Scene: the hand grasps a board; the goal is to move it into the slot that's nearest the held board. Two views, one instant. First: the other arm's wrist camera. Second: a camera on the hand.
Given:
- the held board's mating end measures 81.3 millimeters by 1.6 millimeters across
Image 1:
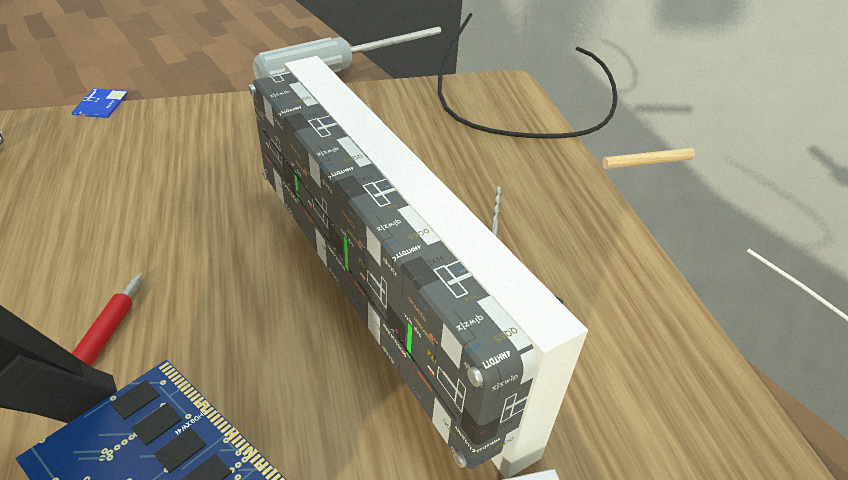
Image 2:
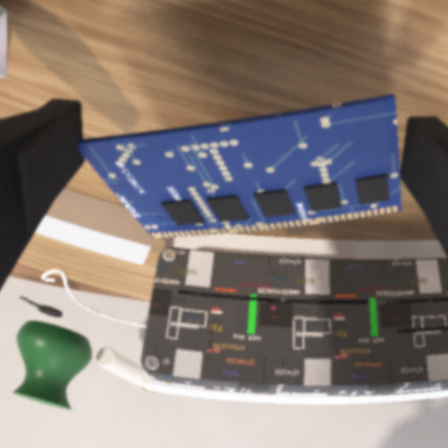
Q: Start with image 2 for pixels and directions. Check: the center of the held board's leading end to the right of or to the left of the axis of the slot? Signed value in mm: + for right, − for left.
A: -5

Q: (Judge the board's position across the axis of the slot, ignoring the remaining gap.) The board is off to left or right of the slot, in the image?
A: Left

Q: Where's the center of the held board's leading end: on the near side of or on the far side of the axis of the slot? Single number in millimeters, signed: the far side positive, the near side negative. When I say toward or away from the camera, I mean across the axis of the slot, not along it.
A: 1

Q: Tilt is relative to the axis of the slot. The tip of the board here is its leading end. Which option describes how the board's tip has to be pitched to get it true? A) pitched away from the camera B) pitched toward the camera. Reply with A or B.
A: B

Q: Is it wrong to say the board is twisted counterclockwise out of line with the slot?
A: No

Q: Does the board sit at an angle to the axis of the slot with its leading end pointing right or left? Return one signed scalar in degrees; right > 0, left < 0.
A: 17

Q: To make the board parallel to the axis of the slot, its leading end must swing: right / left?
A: Left
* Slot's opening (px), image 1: [397, 336]
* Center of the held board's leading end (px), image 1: [233, 426]
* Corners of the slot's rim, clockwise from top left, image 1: [350, 270], [454, 415], [453, 418], [350, 273]
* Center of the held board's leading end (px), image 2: [272, 227]
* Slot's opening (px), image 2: [273, 299]
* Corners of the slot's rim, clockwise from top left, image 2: [181, 289], [364, 300], [364, 304], [181, 293]
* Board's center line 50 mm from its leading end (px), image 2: [225, 132]
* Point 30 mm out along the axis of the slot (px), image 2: [279, 274]
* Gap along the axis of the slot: 66 mm
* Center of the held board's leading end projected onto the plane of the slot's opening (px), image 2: [261, 296]
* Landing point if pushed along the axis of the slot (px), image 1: [403, 348]
